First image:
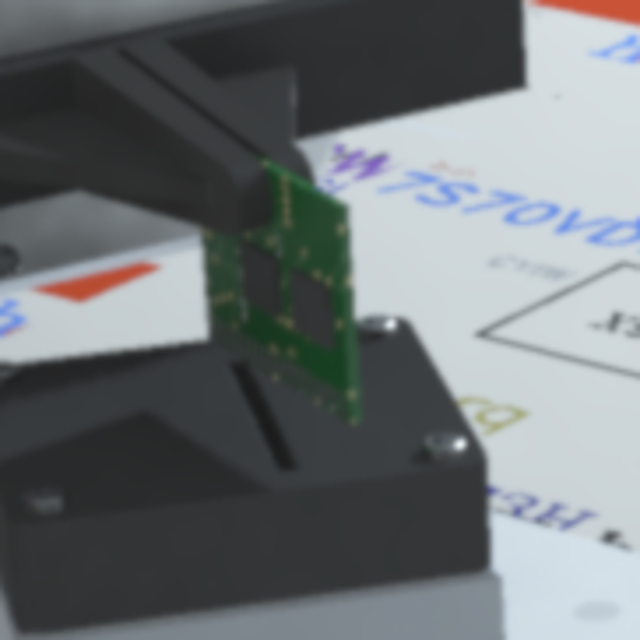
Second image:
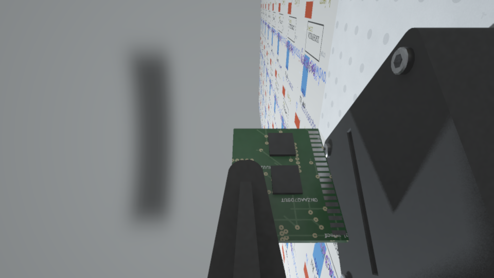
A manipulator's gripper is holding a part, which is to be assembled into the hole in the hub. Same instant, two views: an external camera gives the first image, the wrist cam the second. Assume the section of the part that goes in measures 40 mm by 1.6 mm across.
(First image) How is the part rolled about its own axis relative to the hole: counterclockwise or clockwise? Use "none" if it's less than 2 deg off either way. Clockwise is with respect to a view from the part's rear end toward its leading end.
Counterclockwise
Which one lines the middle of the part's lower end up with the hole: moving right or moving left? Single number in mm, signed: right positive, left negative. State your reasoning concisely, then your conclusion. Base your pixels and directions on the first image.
Leading end at (283, 379), hole at (261, 414)
Gap along the axis ≈ 7.2 mm
Pushed straight in, it lands at (286, 428)
Its miss has a component of 23.6 px right
Scale that way ≈ 7.44 px/mm
Offset = 23.6 / 7.44 = 3.2 mm
Final answer: -3.2
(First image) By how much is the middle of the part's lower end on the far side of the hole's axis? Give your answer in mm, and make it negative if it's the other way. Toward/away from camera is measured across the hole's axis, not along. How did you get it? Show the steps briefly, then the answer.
The first image: leading end at (283, 379), hole at (261, 414)
The second image: leading end at (330, 176), hole at (360, 194)
Let g be the gap along the axis, d the offset away from the first image's camera, and s the offset to the right in the first image
s ≈ 3.2 mm
In the first image it looks 4.5 mm out along the axis: 0.93 g + 0.38 d = 4.5
In the second image it looks -5.6 mm across the axis (down is positive): 1.0 d + 0.04 s = -5.6
Solving: g = 7.2 mm, d = -5.7 mm
Final answer: -5.7
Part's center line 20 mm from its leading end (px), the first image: (274, 240)
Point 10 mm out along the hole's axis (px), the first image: (257, 346)
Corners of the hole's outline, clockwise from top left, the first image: (227, 362), (245, 360), (298, 468), (278, 471)
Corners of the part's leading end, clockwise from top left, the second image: (318, 128), (349, 239), (347, 242), (317, 131)
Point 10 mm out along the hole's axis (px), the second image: (326, 194)
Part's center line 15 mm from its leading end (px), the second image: (282, 176)
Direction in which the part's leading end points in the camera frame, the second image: [1.00, 0.00, 0.00]
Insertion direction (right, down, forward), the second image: [1.00, 0.00, 0.00]
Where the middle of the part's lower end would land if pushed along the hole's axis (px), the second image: (353, 175)
